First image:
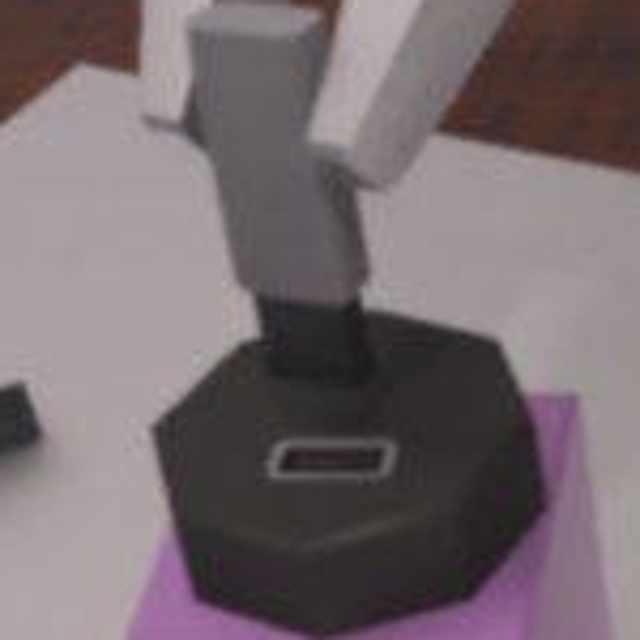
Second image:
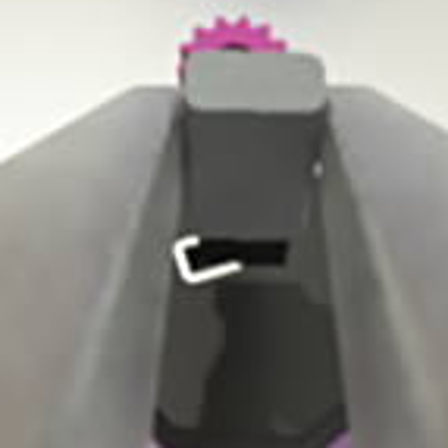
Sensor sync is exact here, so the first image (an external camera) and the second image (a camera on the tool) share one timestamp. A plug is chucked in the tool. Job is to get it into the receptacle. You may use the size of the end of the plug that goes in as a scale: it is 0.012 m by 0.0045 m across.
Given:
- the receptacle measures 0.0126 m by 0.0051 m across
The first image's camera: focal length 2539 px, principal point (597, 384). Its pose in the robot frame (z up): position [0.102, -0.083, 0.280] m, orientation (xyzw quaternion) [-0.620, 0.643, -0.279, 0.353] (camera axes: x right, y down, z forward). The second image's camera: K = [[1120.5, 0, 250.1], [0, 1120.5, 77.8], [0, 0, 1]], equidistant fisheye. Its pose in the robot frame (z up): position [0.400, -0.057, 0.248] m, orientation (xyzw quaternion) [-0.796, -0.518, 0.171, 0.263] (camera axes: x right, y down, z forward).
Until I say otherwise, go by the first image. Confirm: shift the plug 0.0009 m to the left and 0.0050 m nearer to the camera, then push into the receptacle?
Not yet. Tilt the plug's top 4.9° nearer to the camera, pivoting on its tip. Turn it 18.2° anticlockwise, as seen from its top. Then make that move, and push it straight in.
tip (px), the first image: (322, 375)
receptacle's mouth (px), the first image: (332, 459)
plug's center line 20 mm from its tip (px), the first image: (292, 221)
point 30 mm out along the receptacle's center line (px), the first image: (284, 242)
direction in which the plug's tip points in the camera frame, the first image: [0.11, 0.85, 0.52]
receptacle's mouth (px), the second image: (226, 249)
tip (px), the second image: (241, 251)
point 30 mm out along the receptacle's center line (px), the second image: (222, 135)
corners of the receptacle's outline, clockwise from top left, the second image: (180, 247), (262, 223), (273, 252), (190, 276)
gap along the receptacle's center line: 0.0084 m
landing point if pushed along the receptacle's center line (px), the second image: (242, 278)
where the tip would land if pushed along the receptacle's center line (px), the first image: (334, 432)
